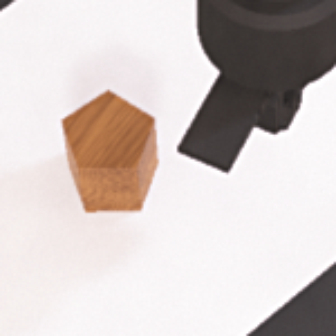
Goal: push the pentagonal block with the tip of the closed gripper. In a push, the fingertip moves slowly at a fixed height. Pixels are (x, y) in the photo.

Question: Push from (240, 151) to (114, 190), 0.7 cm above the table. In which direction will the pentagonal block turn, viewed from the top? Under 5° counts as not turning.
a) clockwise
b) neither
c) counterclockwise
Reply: a

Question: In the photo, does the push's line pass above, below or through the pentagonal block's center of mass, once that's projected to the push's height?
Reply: Below it

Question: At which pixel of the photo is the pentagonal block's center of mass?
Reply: (110, 155)
